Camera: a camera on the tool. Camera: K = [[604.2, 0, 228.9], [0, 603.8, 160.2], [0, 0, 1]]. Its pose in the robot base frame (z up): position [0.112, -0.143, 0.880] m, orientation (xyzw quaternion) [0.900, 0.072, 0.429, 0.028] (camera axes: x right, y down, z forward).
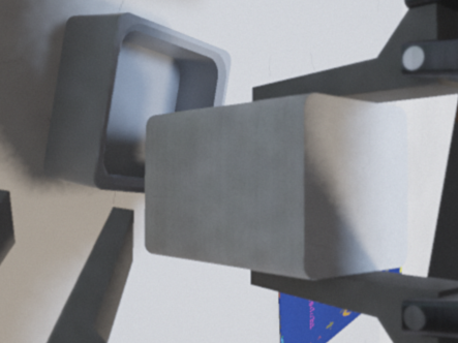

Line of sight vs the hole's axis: 45°
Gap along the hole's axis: 15.7 mm

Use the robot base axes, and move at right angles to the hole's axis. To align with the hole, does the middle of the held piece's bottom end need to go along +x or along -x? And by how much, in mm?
-x, 1.4 mm
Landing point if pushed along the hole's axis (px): (163, 178)
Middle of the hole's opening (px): (170, 113)

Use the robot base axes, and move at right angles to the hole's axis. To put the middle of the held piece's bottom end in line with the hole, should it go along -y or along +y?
+y
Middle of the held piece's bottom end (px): (199, 184)

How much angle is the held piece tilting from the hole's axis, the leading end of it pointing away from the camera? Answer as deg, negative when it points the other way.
9

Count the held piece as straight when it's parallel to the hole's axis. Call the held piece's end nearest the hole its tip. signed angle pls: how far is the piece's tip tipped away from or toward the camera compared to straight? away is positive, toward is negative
+9°

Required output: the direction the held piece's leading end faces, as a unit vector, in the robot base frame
[0.16, -0.12, -0.98]
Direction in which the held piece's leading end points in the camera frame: [-0.67, 0.02, 0.74]

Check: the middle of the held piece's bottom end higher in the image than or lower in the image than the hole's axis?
Lower

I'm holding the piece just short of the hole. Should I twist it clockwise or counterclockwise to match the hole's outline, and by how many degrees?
Clockwise, 5 degrees.

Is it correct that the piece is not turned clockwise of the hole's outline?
Yes

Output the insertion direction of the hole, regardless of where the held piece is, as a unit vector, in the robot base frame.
[0.00, 0.00, -1.00]
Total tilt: 12°
